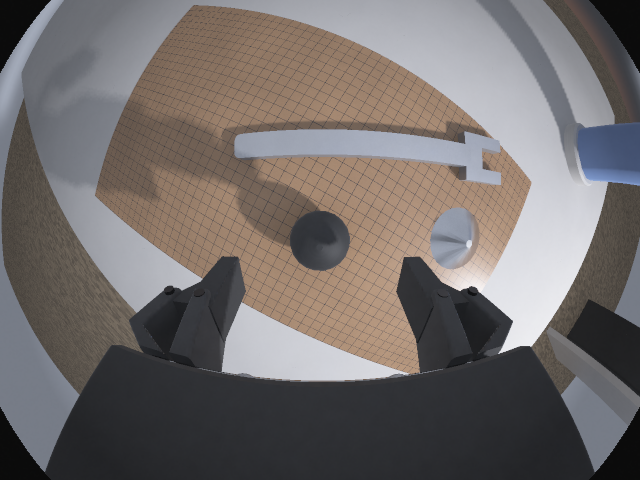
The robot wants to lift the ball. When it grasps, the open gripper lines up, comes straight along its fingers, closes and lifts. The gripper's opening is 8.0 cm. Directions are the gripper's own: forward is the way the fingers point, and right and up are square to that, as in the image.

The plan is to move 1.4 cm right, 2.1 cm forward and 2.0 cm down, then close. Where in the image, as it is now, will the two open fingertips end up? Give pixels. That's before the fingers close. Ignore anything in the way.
(279, 283) and (405, 281)

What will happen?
The fingers miss it, and close on air.

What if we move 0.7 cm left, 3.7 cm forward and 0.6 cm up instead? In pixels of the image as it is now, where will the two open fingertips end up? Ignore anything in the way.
(248, 233) and (373, 233)

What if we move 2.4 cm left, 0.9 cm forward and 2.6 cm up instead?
(198, 222) and (354, 220)

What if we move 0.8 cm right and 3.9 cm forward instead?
(271, 241) and (393, 241)

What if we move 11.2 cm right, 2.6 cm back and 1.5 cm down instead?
(463, 325) and (546, 304)

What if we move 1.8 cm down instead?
(248, 301) and (393, 301)

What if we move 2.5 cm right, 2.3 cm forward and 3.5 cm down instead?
(298, 299) and (414, 296)

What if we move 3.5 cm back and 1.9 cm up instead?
(203, 287) and (438, 288)

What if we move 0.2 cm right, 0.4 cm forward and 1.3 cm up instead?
(243, 248) and (405, 248)
